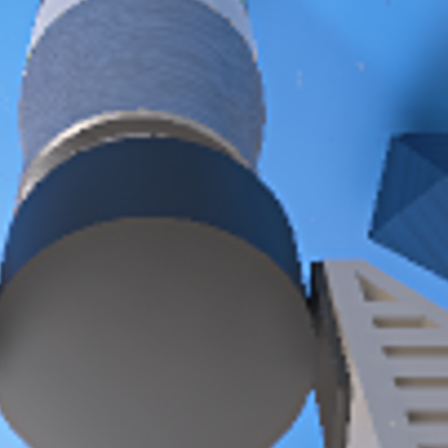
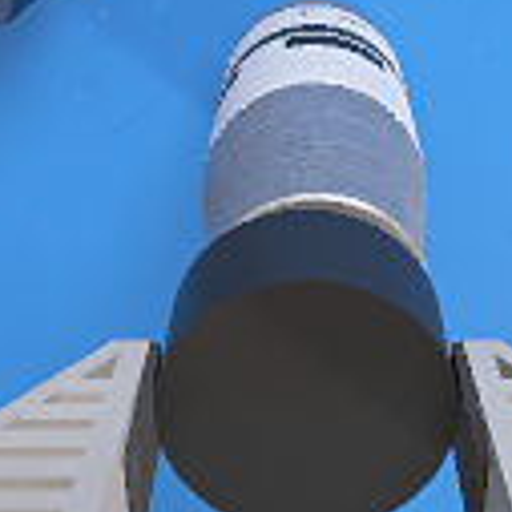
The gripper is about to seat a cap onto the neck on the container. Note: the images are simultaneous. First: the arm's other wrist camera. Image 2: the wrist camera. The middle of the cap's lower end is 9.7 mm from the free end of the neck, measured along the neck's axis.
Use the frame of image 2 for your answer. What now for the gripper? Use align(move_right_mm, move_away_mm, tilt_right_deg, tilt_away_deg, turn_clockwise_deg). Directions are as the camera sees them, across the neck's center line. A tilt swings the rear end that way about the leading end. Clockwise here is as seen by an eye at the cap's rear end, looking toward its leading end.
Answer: align(1.5, 0.6, 0, 0, 0)

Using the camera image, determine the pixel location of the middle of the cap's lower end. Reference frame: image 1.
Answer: (150, 269)

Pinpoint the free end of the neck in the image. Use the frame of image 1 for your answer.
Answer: (139, 228)

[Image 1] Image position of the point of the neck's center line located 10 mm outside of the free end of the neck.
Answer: (139, 266)

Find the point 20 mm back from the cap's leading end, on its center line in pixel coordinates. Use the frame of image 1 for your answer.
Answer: (150, 360)

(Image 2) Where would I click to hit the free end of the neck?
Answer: (316, 302)

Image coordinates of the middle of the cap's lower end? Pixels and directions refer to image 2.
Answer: (306, 332)

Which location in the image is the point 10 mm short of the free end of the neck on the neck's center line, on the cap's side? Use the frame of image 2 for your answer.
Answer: (316, 337)

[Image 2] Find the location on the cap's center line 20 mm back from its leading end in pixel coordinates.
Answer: (306, 413)

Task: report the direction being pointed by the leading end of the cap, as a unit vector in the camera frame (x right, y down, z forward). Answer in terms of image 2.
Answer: [0.00, -0.49, 0.87]

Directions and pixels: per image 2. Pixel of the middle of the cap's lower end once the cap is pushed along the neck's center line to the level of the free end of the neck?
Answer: (306, 299)

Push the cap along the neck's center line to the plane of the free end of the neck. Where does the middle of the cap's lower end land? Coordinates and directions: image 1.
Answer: (150, 232)
